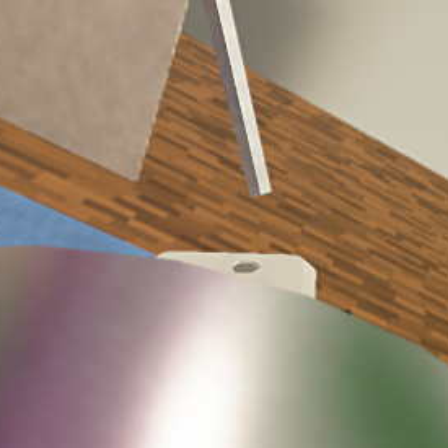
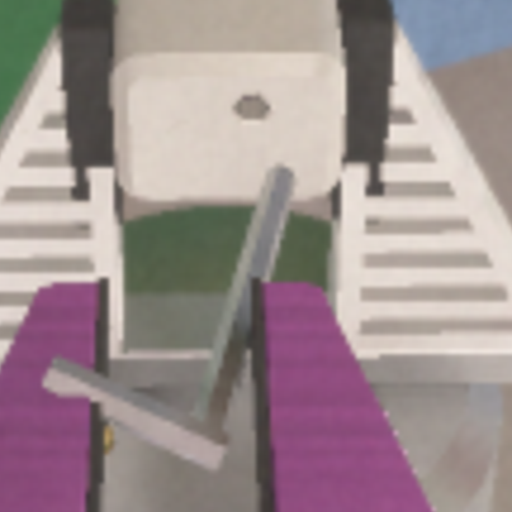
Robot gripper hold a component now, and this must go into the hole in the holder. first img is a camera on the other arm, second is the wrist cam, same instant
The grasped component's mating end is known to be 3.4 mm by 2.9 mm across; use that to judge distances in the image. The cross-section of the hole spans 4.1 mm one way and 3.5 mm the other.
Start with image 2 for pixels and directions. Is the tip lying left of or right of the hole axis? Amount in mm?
3 mm right
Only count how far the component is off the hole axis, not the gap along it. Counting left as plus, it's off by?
-3 mm
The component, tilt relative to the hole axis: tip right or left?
Right
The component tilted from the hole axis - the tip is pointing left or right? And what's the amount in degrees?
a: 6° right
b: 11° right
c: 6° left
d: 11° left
b
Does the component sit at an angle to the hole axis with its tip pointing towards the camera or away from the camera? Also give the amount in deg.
8° away
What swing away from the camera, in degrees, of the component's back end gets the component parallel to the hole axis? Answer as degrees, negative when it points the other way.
+8
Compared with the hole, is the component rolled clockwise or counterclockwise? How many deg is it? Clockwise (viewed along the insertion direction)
Unclear from this view: somewhere between 37° clockwise and 0°. I'd look again from closer, or from another side.
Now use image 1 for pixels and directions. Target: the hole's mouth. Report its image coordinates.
[245, 266]
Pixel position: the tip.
[260, 193]
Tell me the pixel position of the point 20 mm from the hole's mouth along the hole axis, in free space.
[236, 121]
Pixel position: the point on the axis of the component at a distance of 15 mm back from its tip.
[232, 69]
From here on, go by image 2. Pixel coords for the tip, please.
[281, 176]
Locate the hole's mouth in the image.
[251, 109]
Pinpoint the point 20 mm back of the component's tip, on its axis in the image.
[248, 292]
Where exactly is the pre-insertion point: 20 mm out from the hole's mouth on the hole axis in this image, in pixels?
[258, 233]
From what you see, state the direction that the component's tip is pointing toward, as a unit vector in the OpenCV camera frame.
[0.21, -0.51, 0.83]
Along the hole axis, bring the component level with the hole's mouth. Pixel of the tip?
[276, 110]
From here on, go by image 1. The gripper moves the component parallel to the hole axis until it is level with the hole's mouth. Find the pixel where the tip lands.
[263, 267]
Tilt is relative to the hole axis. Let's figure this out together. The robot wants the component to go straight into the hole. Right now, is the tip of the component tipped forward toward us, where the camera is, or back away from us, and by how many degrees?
Forward toward us, 9 degrees.
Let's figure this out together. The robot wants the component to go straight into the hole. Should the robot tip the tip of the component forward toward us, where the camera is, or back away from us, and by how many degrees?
Back away from us, 9 degrees.
